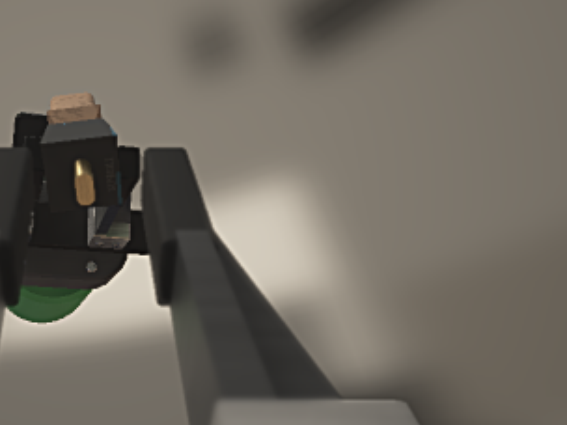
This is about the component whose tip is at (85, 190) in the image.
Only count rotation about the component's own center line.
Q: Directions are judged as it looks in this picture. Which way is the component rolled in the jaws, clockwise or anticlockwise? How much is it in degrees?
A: 14° anticlockwise
